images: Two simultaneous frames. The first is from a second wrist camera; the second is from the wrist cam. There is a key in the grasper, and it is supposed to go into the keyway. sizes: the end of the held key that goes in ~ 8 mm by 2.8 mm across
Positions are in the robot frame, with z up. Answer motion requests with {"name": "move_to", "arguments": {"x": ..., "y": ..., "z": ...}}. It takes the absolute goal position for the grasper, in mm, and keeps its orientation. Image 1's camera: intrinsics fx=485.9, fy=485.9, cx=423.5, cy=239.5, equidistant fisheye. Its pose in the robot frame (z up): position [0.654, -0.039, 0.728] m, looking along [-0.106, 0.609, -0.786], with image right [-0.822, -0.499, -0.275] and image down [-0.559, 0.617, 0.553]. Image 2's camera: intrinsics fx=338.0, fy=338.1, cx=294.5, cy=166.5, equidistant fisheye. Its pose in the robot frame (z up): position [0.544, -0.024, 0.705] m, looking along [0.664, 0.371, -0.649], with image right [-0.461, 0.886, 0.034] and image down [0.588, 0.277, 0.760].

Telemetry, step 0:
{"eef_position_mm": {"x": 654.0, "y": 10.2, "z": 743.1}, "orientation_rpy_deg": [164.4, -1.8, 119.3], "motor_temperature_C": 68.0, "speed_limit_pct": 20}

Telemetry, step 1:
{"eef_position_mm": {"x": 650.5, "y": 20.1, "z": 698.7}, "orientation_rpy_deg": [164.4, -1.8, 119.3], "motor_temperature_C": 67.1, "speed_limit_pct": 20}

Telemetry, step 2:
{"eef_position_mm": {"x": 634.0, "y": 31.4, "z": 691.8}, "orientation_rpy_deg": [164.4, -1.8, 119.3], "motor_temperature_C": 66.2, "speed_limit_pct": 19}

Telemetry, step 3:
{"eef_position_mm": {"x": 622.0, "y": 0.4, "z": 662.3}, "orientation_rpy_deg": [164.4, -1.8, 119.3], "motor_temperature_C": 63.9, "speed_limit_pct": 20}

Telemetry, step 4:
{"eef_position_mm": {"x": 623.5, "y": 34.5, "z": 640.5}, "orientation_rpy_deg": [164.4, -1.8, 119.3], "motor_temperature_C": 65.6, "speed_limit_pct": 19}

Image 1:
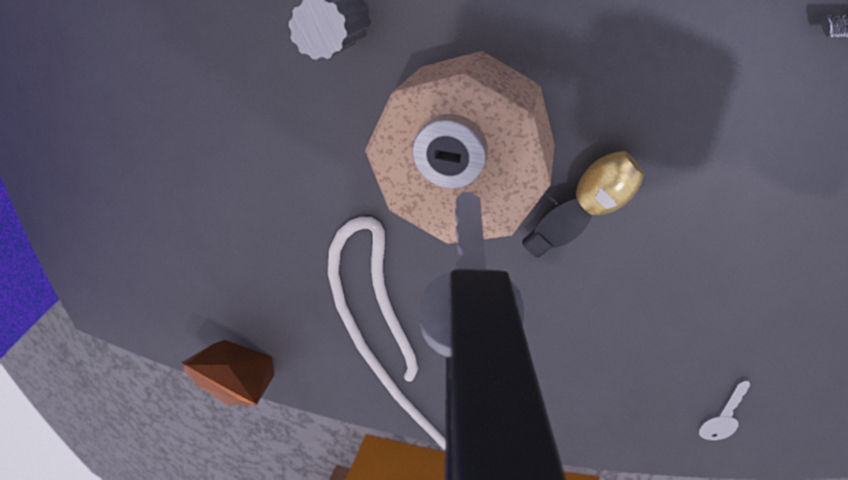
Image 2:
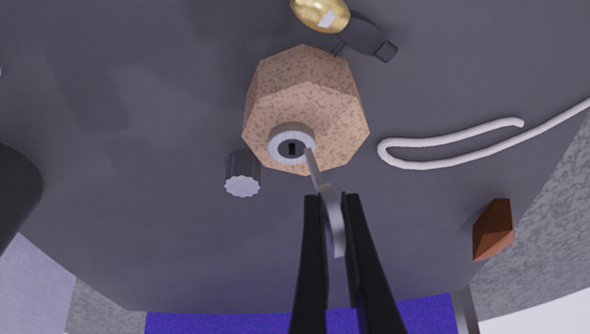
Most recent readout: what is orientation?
[164.4, -1.8, 119.3]
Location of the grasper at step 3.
{"x": 622.0, "y": 0.4, "z": 662.3}
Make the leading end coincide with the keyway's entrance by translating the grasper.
{"name": "move_to", "arguments": {"x": 634.4, "y": 32.7, "z": 630.3}}
